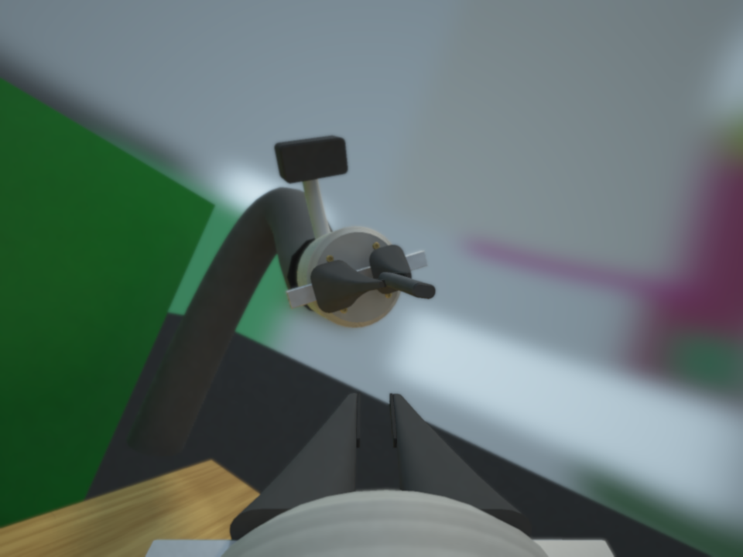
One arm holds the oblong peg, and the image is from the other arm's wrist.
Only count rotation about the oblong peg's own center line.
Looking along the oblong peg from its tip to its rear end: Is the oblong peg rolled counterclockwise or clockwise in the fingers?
Clockwise
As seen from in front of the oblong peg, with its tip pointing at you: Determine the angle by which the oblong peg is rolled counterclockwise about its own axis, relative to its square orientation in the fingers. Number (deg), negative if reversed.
-24
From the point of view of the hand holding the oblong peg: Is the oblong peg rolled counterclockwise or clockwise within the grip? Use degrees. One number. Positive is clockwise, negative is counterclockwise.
-24
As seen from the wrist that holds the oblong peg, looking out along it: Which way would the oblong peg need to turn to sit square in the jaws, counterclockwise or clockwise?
Clockwise
